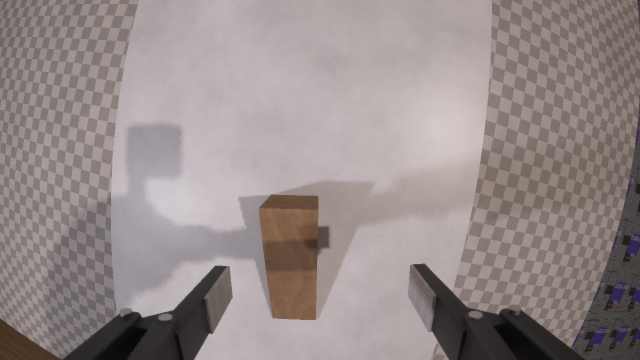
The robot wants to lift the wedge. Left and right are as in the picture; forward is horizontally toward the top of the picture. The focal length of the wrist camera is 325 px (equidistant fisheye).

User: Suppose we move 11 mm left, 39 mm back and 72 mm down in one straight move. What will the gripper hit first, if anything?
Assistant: Nothing
